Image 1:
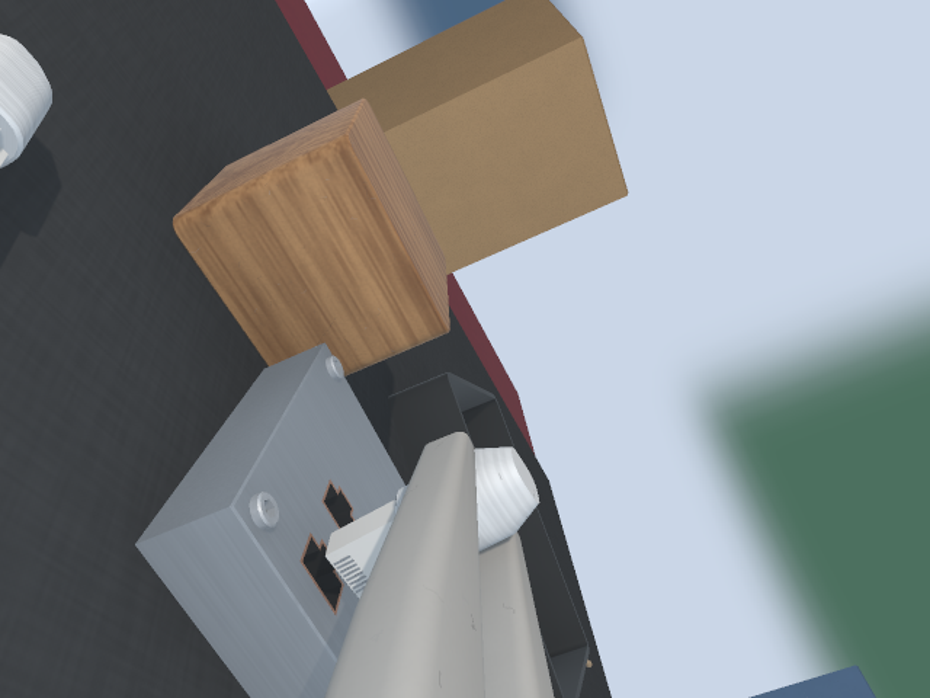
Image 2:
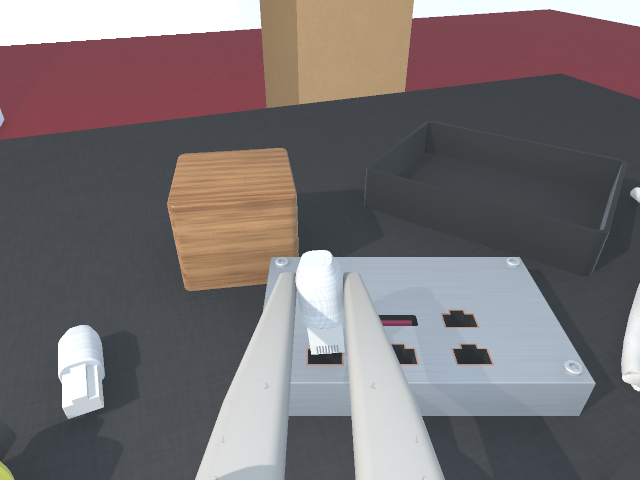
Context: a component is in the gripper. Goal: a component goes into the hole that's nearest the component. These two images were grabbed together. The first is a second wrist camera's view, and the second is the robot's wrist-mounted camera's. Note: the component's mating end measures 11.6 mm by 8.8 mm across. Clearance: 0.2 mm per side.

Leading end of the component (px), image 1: x=345, y=567
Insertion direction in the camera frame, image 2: [0.00, 0.83, 0.56]
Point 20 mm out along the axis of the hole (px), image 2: x=325, y=314
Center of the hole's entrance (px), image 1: x=322, y=573
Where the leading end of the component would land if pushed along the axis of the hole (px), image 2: x=327, y=354
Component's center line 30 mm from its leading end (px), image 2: x=318, y=278

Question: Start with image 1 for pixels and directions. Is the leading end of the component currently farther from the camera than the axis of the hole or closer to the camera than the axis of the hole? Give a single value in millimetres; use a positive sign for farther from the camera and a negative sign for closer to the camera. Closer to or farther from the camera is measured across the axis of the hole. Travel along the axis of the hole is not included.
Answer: 1.3

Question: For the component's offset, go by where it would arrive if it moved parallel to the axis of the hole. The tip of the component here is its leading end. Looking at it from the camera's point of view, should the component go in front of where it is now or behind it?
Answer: front
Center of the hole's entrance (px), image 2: x=324, y=356

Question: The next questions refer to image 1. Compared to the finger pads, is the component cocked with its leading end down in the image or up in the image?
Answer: Down

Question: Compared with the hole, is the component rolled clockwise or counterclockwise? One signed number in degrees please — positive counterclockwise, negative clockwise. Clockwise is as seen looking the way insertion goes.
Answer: 0
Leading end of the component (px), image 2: x=328, y=347

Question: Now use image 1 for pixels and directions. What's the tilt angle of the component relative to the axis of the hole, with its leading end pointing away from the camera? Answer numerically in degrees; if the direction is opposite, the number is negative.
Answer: 1
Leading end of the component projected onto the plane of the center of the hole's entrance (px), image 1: x=326, y=574
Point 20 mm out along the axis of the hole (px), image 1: x=422, y=536

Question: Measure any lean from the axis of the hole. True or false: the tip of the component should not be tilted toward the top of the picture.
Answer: False

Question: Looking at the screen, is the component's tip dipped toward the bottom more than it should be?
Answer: Yes
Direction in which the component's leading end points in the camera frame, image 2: [0.11, 0.85, 0.52]

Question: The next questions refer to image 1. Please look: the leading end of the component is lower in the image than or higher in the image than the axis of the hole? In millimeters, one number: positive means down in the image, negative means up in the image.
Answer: 0.4

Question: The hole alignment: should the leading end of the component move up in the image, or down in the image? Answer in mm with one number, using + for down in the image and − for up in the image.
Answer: -0.4
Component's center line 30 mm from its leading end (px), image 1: x=487, y=493
